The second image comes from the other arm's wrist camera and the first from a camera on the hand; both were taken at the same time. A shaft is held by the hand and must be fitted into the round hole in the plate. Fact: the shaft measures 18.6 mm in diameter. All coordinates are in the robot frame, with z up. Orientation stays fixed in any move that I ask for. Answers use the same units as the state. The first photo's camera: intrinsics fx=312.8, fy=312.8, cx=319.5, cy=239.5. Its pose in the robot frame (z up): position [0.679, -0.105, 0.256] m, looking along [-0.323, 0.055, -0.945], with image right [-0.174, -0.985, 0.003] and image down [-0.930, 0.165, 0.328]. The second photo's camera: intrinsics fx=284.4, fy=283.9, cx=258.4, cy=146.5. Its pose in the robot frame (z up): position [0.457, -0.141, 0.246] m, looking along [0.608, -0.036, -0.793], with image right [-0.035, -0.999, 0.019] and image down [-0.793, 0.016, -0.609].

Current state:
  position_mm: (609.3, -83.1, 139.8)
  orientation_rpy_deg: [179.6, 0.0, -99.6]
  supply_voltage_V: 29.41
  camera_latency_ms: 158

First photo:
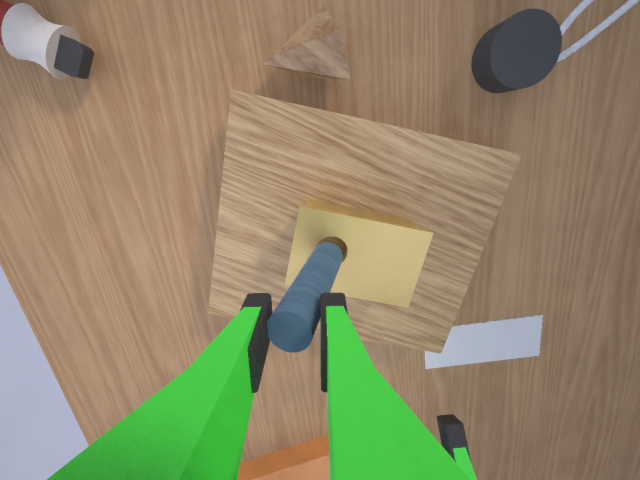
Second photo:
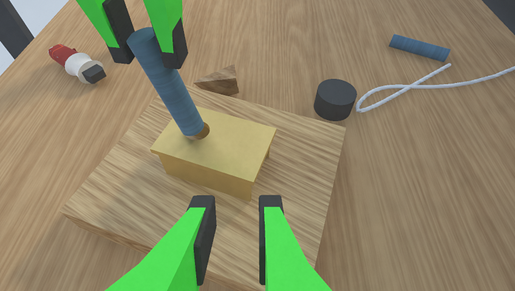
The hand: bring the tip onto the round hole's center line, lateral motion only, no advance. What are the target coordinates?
(610.0, -85.7, 139.8)
